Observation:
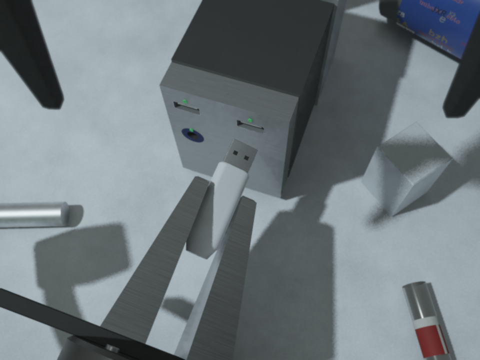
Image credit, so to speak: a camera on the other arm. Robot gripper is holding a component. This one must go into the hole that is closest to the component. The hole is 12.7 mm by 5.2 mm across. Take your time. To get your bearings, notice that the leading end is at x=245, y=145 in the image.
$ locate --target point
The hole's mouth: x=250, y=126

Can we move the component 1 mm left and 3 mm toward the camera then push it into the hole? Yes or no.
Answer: No. Tilt the component's rear end 10.0 deg toward the camera, pivoting on its leading end. Turn it 16.9 deg counterclockwise, as seen from its rear end. Then make that move, and slide it straight in.
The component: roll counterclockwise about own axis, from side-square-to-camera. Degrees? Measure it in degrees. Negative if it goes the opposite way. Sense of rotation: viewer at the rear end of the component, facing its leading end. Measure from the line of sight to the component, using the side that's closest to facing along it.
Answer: -4.5
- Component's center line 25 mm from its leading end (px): x=222, y=195
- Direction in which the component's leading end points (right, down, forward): [0.39, -0.89, 0.23]
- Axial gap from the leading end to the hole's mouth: 8 mm
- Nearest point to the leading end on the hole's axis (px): x=244, y=141
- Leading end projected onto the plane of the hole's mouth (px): x=250, y=130
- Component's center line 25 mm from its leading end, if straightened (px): x=225, y=193
